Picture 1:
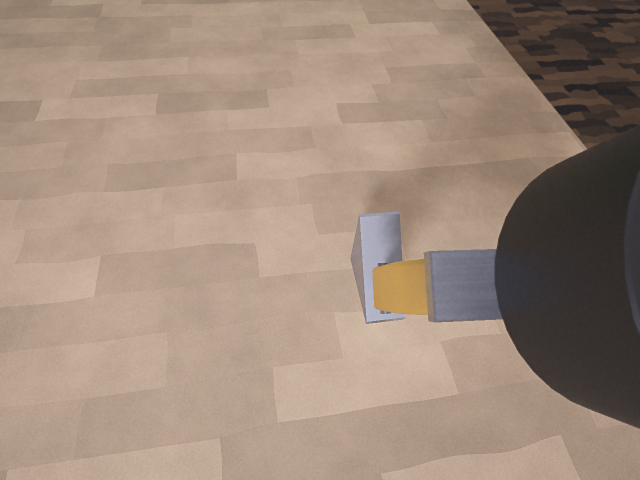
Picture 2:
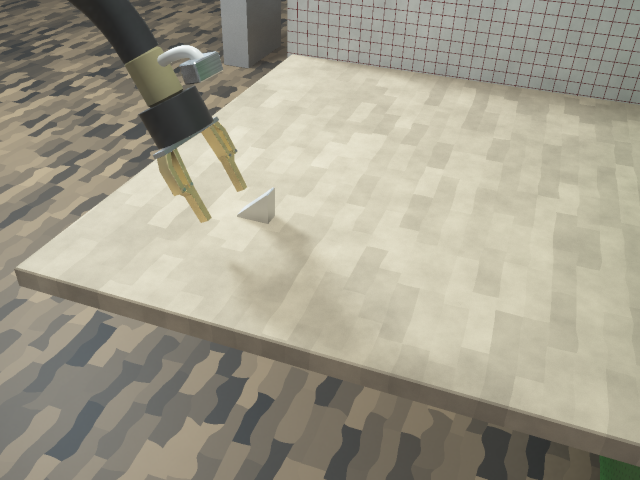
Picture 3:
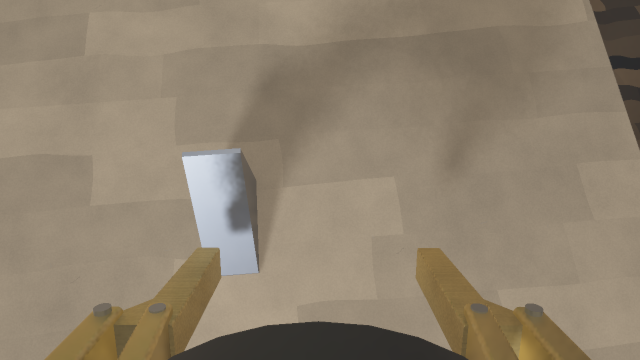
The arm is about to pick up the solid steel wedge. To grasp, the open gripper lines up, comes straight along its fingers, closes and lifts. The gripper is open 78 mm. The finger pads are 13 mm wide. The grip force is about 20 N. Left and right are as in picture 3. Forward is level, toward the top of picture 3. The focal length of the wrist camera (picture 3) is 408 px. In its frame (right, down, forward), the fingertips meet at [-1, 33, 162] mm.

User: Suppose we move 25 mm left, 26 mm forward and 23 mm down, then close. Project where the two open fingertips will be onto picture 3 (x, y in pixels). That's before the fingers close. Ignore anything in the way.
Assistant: [183, 211] and [348, 211]

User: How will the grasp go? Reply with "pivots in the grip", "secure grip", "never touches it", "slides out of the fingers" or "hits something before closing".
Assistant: secure grip

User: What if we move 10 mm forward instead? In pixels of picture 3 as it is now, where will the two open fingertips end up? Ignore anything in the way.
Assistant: [222, 238] and [414, 238]
